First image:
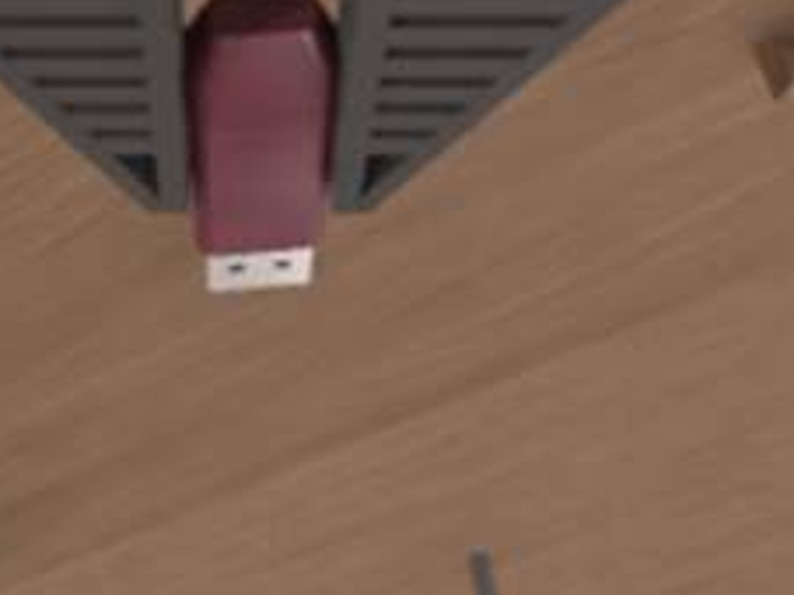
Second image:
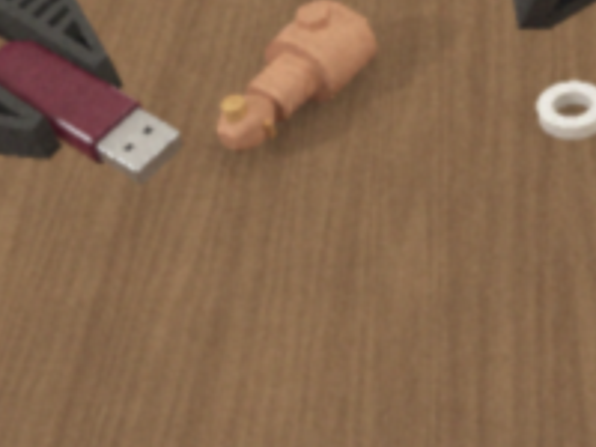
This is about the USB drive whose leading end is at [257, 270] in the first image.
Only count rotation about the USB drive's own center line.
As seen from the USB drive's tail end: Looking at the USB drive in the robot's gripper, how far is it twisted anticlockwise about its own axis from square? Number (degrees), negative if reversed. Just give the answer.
6
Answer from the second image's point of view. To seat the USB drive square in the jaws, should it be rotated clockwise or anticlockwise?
Anticlockwise
